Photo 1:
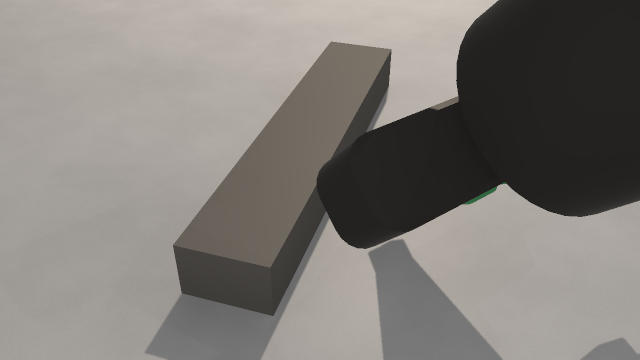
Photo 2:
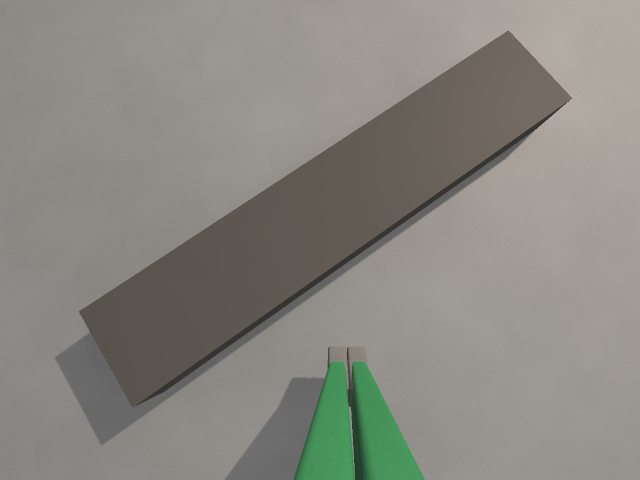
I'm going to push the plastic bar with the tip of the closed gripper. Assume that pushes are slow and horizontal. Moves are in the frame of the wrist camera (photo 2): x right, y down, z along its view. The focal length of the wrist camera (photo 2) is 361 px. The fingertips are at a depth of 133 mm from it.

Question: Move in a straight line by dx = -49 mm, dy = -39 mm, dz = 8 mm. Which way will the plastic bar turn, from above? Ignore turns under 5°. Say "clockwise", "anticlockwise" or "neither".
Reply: clockwise
